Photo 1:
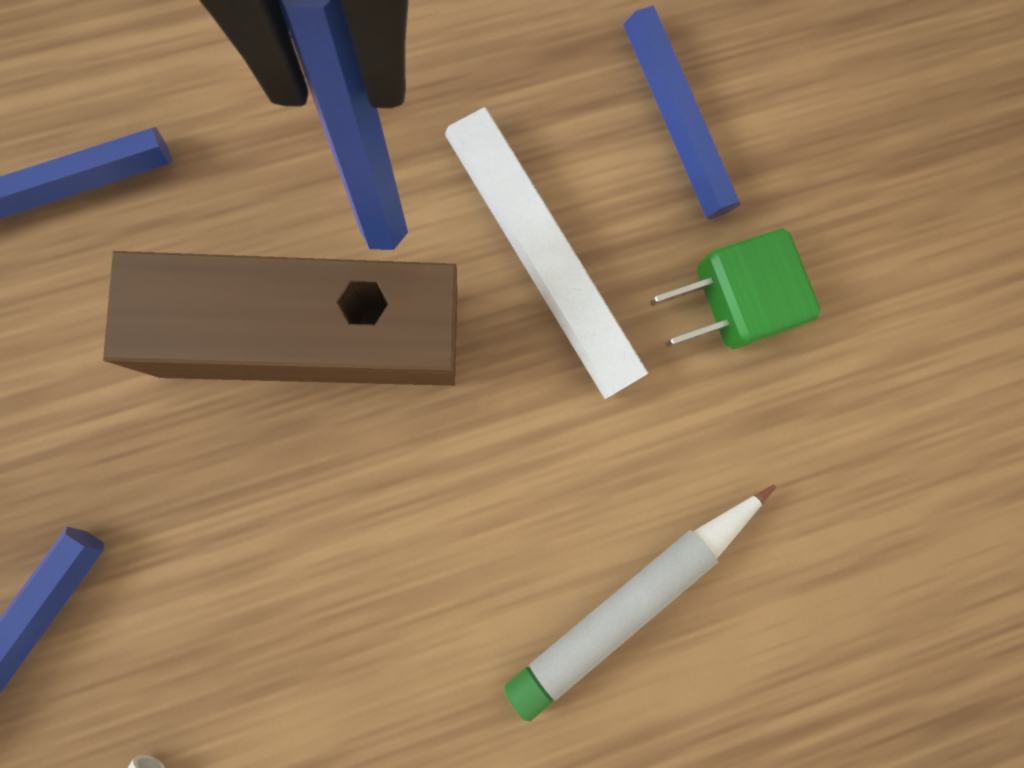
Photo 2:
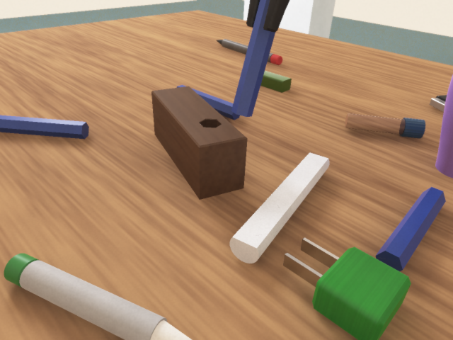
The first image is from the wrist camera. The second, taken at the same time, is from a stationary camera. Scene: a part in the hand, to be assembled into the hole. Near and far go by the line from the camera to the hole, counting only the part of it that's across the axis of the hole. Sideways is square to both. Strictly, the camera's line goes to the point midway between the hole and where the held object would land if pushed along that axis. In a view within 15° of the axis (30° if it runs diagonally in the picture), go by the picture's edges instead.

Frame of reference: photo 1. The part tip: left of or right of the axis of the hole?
Right
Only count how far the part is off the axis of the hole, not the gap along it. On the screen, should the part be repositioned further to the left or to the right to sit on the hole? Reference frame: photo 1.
It should be repositioned further to the left.
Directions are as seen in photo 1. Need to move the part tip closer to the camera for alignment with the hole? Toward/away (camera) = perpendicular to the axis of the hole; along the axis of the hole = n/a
Yes
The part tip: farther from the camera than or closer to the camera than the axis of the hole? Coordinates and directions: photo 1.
Farther
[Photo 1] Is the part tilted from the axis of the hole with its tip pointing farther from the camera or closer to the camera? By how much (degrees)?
Closer, 17 deg
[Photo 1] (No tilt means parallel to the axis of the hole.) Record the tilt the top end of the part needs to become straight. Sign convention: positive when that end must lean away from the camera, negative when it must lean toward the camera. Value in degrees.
-17°
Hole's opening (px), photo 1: (362,302)
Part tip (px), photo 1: (384,231)
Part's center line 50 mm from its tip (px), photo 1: (332,60)
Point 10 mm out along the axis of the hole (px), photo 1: (356,292)
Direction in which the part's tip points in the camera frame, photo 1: [0.01, 0.39, 0.92]
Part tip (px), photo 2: (241,113)
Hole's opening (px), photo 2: (210,123)
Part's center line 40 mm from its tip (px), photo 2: (262,38)
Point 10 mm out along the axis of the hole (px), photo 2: (210,105)
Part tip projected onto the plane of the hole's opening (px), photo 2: (241,122)
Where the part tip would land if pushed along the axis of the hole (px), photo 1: (386,238)
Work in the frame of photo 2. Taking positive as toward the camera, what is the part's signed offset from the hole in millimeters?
-2.9 mm
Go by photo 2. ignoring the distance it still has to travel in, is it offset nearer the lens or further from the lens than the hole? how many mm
further from the lens, 2.9 mm
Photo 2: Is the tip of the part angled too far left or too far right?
Too far left
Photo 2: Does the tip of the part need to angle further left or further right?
Further right
